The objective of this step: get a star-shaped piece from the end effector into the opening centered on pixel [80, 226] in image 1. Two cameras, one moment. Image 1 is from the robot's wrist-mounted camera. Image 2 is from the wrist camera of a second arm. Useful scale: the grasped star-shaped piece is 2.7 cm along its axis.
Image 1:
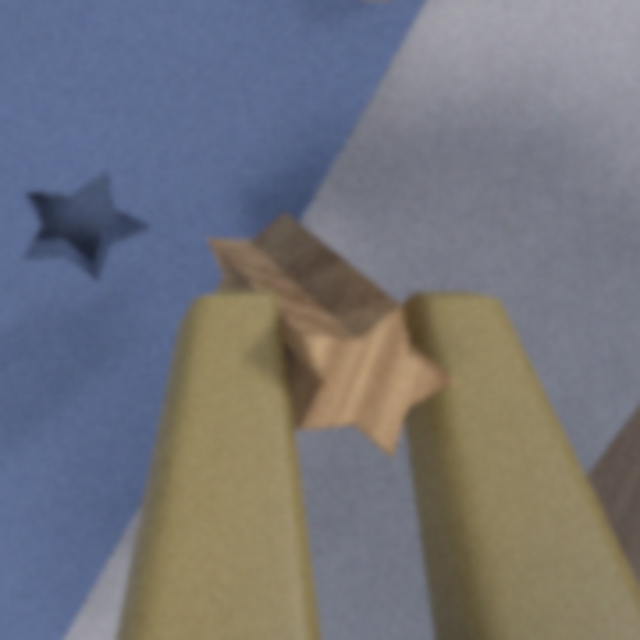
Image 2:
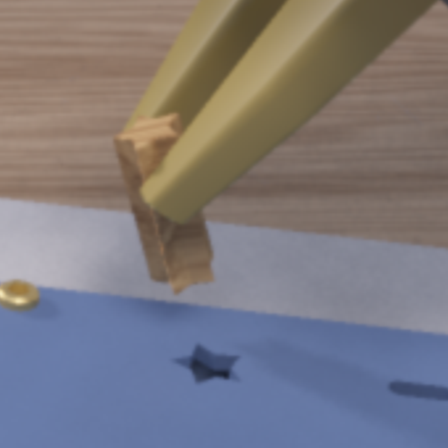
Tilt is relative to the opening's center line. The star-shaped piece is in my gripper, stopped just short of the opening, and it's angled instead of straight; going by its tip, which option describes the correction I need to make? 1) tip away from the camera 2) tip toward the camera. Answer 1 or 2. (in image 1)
2

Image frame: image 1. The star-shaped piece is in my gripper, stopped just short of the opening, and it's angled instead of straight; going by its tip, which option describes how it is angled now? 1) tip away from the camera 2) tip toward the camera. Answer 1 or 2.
1

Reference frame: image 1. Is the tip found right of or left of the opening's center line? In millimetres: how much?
Right, 13.0 mm

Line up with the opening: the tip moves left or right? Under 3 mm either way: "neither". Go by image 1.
Left

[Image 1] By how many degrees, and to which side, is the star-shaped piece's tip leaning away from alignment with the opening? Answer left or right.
8 degrees, left

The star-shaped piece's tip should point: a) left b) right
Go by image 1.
b
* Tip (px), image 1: (260, 274)
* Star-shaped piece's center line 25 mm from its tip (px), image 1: (361, 373)
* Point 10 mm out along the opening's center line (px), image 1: (94, 295)
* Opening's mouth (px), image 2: (209, 364)
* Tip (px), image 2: (186, 275)
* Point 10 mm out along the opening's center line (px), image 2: (219, 309)
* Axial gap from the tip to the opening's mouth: 7.8 mm
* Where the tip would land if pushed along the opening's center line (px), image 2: (179, 317)
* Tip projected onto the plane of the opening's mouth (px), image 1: (241, 221)

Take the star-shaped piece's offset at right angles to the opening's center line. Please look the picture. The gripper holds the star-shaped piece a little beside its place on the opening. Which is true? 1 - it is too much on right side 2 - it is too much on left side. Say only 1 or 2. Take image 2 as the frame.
2

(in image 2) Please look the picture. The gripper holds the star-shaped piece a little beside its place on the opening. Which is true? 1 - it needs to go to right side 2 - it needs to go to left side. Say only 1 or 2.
1
